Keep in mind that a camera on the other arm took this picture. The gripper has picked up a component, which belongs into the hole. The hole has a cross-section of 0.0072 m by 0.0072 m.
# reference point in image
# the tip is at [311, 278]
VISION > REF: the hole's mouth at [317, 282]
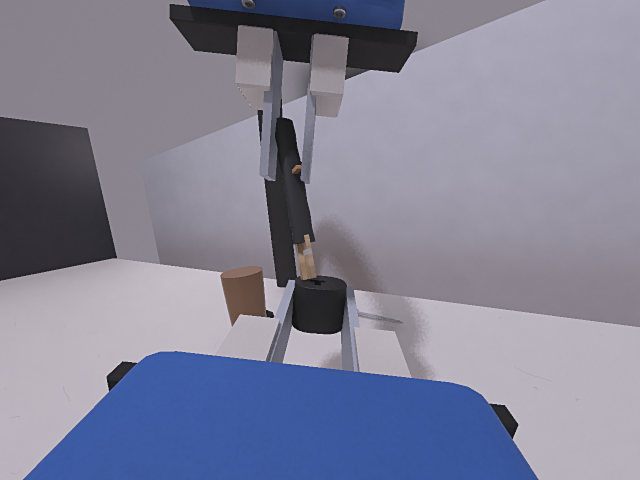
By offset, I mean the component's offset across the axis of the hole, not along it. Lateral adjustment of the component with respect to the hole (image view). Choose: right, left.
Right
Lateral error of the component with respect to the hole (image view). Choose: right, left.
Left
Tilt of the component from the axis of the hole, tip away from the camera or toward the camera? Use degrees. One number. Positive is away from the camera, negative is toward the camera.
-15
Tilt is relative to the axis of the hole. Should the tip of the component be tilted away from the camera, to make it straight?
Yes
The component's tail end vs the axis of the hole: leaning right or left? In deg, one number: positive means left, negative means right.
16
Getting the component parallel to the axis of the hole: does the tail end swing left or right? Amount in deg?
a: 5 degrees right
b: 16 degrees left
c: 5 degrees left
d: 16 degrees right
d
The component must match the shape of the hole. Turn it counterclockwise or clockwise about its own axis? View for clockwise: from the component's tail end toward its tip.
Clockwise
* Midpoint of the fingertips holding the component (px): [286, 180]
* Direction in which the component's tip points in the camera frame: [0.18, 0.98, -0.12]
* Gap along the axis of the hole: 1.6 mm
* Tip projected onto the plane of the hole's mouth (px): [310, 281]
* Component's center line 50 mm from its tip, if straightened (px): [321, 161]
